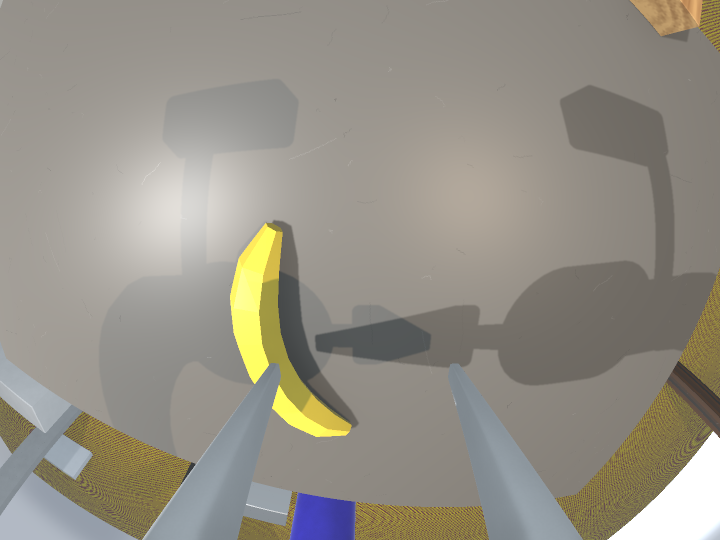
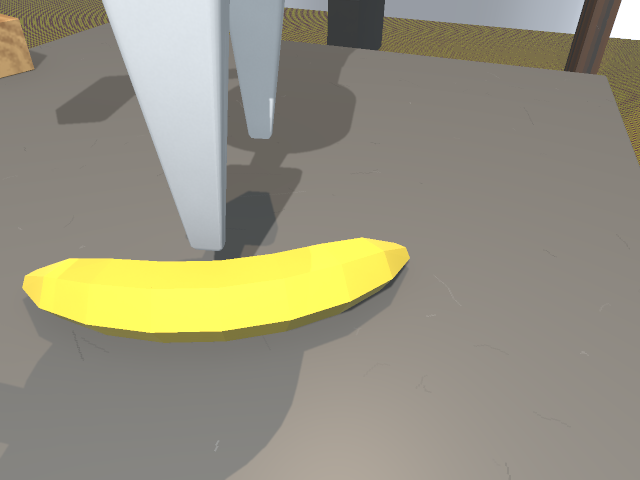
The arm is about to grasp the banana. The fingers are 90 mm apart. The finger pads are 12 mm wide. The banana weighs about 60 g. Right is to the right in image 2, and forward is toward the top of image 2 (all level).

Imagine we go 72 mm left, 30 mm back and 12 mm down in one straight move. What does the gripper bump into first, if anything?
The banana
